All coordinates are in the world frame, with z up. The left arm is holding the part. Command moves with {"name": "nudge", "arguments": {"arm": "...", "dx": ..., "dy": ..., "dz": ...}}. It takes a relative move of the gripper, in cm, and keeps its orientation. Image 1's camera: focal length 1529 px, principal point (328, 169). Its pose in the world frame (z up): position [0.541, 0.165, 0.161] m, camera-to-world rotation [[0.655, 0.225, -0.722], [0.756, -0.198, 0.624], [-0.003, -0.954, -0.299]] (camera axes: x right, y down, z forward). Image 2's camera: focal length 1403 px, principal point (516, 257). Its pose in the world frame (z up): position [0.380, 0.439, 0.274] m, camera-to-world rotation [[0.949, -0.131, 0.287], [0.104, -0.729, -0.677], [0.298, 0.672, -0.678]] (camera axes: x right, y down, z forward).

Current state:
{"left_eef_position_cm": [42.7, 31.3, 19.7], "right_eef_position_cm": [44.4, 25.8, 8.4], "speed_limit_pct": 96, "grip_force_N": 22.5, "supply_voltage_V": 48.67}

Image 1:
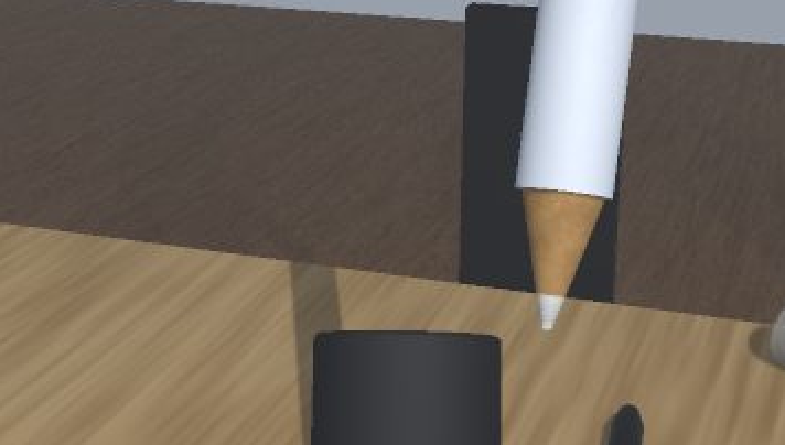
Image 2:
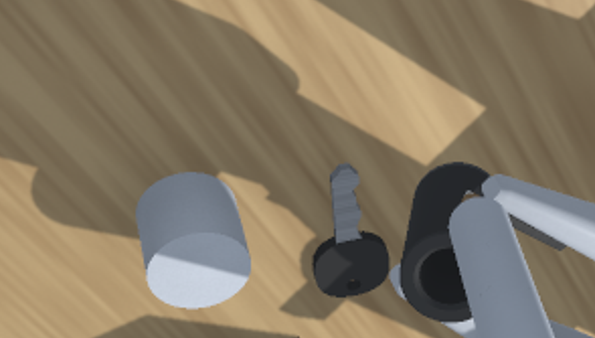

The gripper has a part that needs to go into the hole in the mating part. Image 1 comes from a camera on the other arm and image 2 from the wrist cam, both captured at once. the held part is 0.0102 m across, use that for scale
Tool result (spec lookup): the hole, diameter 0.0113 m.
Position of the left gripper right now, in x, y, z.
[42.7, 31.3, 19.7]
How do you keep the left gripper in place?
{"name": "nudge", "arguments": {"arm": "left", "dx": 0.0, "dy": 0.0, "dz": 0.0}}
